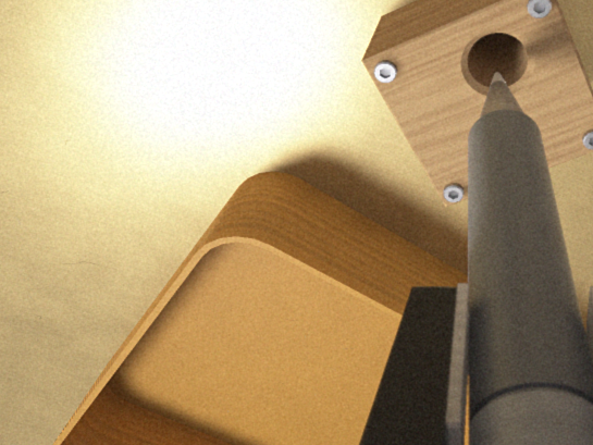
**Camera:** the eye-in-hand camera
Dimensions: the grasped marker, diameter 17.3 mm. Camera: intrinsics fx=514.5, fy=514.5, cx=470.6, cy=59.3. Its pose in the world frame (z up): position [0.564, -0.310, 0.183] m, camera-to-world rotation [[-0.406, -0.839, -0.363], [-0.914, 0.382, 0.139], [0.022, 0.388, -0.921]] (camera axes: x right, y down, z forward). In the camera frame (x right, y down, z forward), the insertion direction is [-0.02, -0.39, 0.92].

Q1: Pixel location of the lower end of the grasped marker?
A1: (497, 74)
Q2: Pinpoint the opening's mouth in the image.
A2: (498, 63)
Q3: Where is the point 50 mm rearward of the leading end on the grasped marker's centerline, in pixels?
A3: (510, 191)
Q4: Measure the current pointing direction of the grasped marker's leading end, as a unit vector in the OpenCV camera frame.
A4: [-0.01, -0.45, 0.89]
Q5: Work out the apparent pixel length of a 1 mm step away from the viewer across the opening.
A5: 3.1
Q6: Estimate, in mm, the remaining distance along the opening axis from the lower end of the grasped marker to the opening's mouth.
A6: 4 mm
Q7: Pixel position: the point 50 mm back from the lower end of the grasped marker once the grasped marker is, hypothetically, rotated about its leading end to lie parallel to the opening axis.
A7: (514, 178)
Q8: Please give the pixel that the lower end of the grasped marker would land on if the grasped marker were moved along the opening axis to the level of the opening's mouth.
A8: (496, 69)
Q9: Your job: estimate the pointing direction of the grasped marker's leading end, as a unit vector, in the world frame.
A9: [0.05, -0.04, -1.00]
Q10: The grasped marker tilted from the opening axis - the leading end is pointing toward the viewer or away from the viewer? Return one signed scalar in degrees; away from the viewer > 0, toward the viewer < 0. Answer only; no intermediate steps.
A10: -4
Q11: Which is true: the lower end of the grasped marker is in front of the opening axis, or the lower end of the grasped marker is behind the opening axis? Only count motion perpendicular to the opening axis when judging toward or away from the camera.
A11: Behind
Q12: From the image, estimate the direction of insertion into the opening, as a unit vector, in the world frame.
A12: [0.00, 0.00, -1.00]
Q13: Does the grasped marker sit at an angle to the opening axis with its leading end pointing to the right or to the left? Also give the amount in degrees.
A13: Right, 1 degree
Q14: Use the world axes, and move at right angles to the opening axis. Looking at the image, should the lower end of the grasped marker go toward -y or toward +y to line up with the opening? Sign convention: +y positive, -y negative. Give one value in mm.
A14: -1
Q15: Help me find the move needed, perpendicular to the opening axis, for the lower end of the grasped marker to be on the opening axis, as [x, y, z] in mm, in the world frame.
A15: [1.4, -1.2, 0.0]
